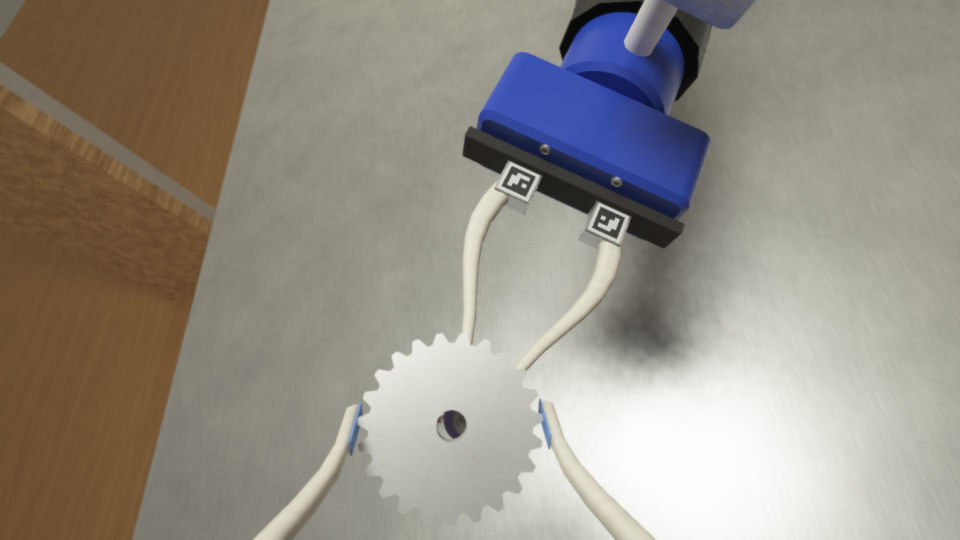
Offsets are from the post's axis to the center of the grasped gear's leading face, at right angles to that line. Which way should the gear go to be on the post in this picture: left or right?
right
